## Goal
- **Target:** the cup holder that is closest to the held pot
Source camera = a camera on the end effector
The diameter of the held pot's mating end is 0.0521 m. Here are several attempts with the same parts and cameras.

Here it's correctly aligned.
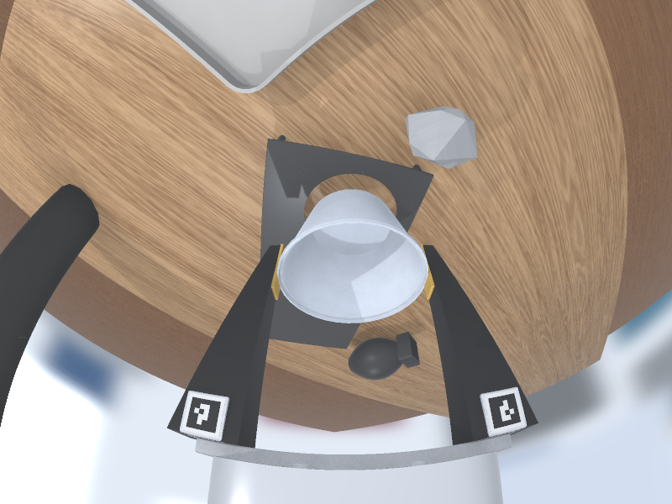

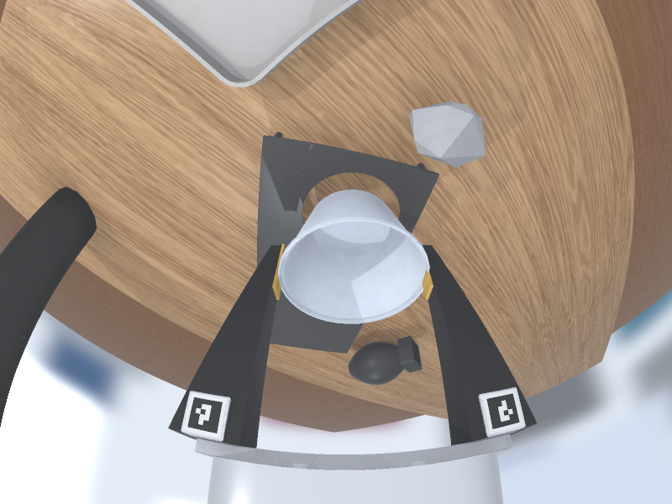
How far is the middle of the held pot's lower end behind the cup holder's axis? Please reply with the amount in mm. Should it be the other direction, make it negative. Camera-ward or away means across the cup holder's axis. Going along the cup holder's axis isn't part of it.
+5.5
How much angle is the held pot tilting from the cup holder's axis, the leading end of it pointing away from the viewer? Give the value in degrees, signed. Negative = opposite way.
+1
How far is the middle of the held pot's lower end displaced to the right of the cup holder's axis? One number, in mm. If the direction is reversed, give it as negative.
-0.3
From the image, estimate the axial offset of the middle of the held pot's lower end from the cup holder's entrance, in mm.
2.2 mm

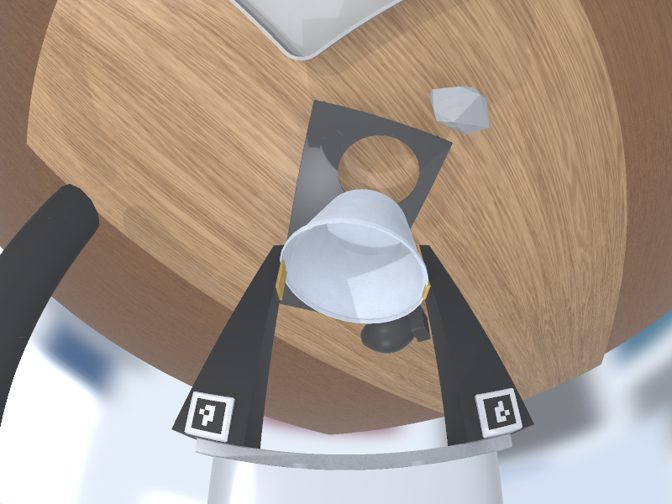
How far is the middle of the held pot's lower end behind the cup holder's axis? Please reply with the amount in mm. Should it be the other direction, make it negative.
+11.4
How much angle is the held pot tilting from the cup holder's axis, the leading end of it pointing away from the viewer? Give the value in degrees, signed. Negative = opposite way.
-1
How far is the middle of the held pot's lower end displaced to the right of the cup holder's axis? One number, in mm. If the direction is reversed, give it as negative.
-12.0
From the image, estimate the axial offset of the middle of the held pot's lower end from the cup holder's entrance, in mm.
47.7 mm

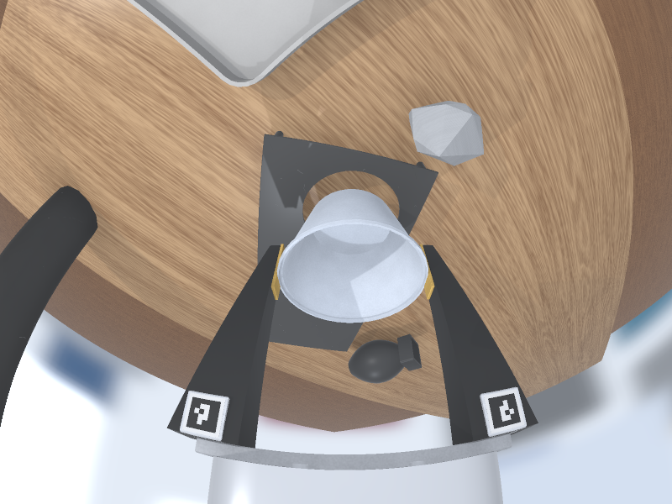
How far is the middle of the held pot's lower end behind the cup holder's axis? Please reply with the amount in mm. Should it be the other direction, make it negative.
+4.7
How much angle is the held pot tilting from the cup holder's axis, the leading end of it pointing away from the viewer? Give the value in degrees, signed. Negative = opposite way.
-1
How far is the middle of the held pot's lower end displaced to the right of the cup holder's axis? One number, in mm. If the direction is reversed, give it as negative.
-0.2
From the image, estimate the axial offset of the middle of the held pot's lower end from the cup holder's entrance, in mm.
4.2 mm

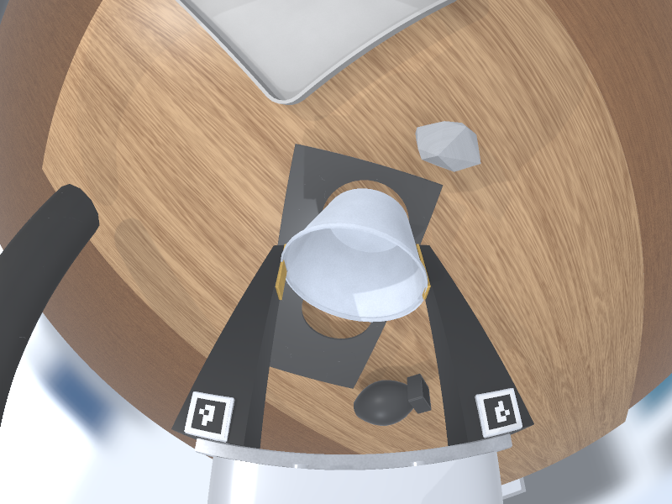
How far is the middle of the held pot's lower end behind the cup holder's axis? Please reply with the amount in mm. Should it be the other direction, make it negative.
-6.9
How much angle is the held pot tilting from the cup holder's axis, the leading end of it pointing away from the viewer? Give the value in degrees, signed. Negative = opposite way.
-21
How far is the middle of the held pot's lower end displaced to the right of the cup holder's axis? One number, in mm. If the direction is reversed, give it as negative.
+1.4
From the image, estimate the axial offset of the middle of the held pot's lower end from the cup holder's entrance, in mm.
17.3 mm

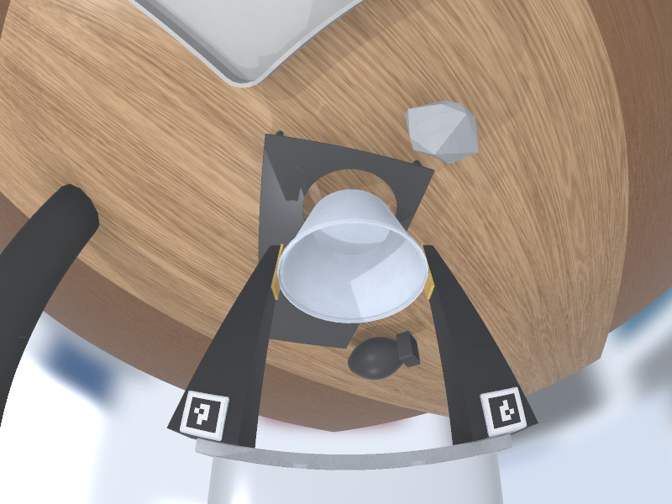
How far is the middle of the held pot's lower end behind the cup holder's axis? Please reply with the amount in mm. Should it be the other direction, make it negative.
+3.8
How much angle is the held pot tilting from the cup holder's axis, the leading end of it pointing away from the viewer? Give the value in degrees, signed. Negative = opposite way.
0
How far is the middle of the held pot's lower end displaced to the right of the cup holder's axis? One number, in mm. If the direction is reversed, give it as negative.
+0.3
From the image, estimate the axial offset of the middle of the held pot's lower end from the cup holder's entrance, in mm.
9.0 mm

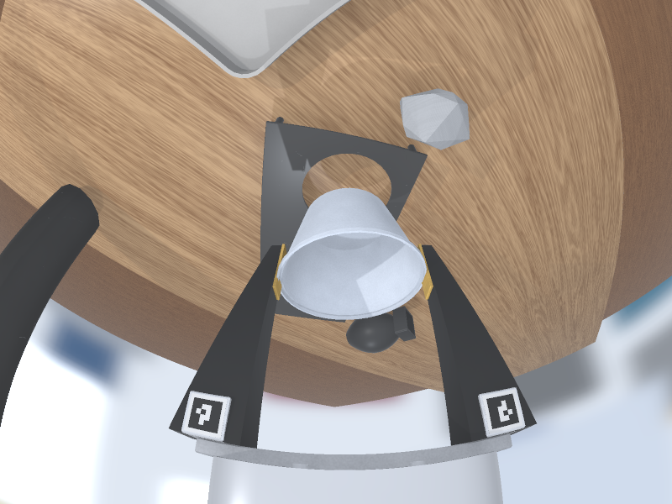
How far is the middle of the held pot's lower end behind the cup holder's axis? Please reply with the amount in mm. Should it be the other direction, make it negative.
+3.6
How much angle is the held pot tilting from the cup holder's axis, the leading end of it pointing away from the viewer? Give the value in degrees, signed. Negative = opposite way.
0
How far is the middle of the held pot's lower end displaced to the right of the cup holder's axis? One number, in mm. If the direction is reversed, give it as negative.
-0.3
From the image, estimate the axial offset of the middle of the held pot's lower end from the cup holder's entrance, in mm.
25.7 mm
